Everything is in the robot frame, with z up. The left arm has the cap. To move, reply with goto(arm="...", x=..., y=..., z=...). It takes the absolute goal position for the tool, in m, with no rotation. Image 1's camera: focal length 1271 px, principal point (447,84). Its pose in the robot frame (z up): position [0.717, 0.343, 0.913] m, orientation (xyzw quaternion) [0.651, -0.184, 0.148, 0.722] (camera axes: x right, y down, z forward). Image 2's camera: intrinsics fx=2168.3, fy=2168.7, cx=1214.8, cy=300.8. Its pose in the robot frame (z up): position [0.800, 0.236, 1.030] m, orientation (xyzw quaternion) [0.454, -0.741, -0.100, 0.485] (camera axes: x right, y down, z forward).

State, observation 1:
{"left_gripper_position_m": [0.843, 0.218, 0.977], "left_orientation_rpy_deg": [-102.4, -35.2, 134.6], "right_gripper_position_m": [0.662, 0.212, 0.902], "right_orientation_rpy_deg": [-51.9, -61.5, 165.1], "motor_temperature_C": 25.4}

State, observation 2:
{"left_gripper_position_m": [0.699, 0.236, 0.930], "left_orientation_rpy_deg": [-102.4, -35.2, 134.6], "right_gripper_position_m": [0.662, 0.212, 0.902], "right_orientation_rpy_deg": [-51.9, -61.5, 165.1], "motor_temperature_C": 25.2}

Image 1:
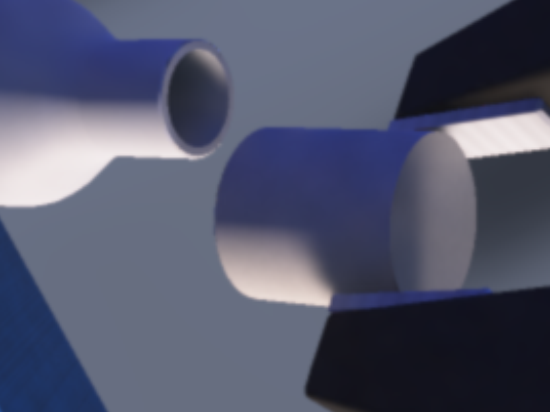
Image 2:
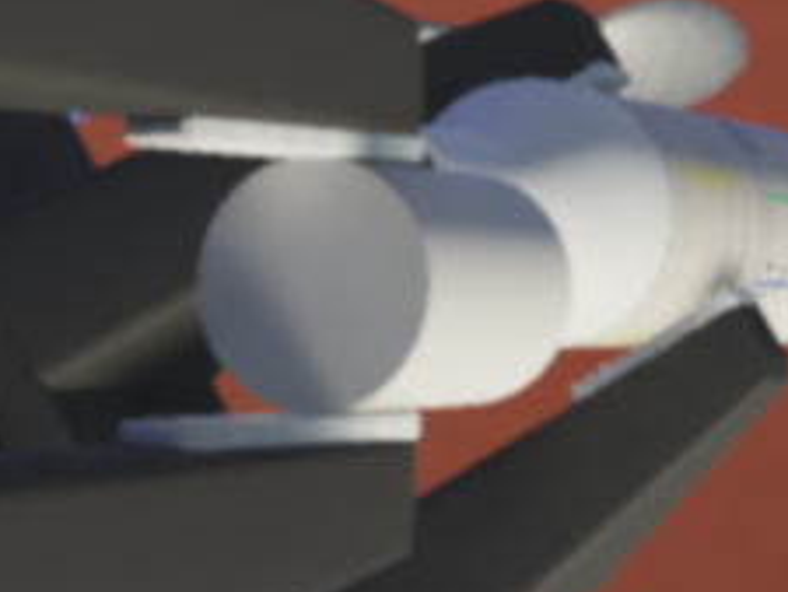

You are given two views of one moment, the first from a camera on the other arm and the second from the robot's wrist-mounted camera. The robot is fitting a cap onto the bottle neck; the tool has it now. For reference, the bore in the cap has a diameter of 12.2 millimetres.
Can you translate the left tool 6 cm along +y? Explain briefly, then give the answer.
Now at [0.699, 0.236, 0.930]
Move by [0.000, 0.060, 0.000]
x: 0.699 + 0.000 = 0.699
y: 0.236 + 0.060 = 0.296
z: 0.930 + 0.000 = 0.930
Final answer: goto(arm="left", x=0.699, y=0.296, z=0.930)
